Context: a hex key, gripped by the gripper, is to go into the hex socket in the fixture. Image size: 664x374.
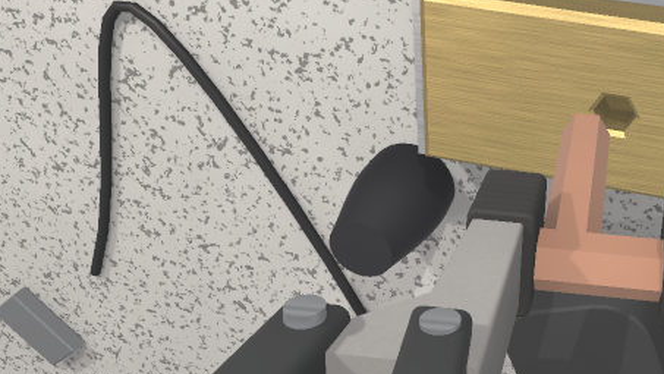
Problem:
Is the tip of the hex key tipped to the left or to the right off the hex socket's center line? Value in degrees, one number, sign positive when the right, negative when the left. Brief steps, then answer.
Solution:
Tip at x=586, y=131
30 mm back along its center line: x=574, y=214
If it were straight, that would be at x=549, y=211
The difference has a component of 24.2 px to the right
At about 5.68 px/mm, that's 24.2 / 5.68 = 4.3 mm
Its back end leans asin(4.3 / 30) = 8° that way, so its tip points to the left
Final answer: -8

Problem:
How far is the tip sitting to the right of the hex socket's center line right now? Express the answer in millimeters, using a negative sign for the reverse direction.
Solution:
-4.2

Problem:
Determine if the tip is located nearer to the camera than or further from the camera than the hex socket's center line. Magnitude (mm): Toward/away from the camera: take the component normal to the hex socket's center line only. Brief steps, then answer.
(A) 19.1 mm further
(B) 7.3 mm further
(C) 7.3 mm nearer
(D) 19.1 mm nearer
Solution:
Tip at x=586, y=131, hex socket at x=613, y=115
Gap along the axis ≈ 23.6 mm
Pushed straight in, it lands at x=608, y=83
Its miss has a component of 26.8 px nearer to the camera
Scale that way ≈ 3.68 px/mm
Offset = 26.8 / 3.68 = 7.3 mm
Final answer: C

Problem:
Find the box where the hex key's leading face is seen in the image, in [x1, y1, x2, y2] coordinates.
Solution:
[567, 114, 605, 146]

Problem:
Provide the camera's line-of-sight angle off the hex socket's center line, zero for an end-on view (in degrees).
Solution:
29

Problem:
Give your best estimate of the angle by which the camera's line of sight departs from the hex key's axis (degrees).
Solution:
30

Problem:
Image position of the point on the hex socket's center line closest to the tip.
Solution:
x=593, y=165
